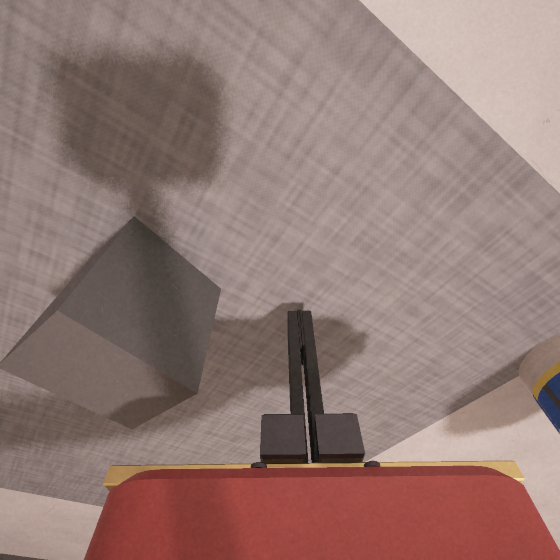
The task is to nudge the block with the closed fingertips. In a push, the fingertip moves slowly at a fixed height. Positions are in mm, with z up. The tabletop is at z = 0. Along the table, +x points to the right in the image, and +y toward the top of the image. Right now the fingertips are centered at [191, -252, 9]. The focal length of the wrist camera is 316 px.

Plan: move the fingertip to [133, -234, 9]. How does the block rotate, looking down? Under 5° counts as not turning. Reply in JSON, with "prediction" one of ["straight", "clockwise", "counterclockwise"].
{"prediction": "straight"}

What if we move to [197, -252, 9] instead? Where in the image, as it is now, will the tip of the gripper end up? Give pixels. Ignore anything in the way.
[311, 319]

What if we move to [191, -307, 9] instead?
[295, 381]
